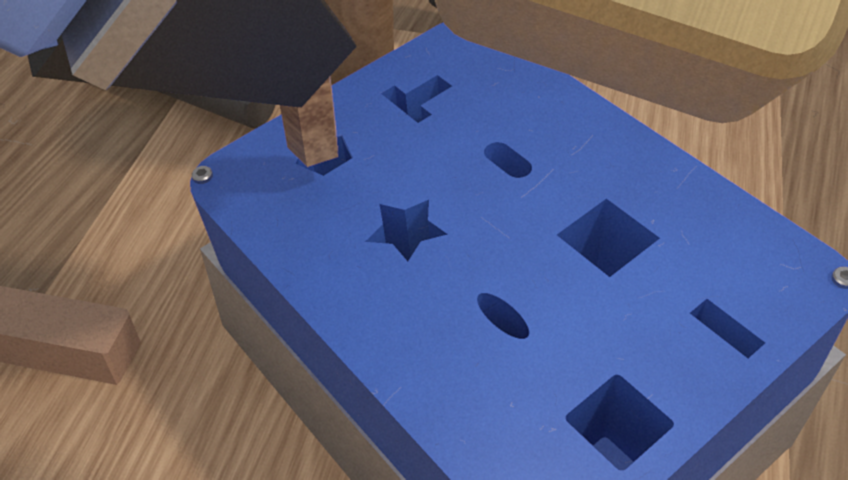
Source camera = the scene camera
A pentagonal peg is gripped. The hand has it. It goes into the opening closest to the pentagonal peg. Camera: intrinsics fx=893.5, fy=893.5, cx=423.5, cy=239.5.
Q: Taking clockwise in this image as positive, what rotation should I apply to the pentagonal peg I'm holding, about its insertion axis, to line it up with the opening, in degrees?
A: -16°
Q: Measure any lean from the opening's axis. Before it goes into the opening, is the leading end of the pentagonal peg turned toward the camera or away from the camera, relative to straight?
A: away
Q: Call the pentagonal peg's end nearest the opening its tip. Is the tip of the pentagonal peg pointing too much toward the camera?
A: No
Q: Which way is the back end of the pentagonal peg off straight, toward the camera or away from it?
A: Toward the camera, by 7°.
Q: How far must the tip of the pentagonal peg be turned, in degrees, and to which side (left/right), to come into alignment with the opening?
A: 3 degrees, right
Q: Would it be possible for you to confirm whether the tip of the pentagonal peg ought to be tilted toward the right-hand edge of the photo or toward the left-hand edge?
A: It ought to be tilted toward the right-hand edge.
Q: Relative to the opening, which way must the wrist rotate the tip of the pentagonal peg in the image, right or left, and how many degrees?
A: Right, 3 degrees
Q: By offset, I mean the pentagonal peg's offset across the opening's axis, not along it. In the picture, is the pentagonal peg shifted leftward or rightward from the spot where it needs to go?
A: It's shifted leftward.
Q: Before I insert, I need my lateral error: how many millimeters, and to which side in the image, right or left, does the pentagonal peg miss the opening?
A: 1.7 mm, left
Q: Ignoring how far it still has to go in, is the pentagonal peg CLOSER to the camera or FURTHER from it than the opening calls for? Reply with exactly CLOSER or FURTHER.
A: CLOSER
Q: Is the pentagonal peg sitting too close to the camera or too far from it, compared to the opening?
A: Too close
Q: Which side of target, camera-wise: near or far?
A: Near.
